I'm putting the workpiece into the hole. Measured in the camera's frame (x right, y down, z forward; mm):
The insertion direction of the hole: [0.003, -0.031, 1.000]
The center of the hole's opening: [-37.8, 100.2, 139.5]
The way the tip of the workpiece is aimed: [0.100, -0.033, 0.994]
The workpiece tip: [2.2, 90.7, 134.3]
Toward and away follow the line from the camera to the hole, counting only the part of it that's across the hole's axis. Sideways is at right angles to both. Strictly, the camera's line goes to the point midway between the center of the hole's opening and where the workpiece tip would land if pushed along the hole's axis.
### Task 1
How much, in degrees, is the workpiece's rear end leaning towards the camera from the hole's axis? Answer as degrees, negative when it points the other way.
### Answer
-1
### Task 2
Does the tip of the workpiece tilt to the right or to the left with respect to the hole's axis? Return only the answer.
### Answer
right
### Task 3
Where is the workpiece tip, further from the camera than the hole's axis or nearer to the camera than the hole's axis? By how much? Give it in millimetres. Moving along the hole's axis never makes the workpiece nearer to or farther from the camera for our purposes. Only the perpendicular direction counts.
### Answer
16.7 mm nearer
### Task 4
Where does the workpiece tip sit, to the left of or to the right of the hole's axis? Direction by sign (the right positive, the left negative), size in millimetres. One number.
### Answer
37.6
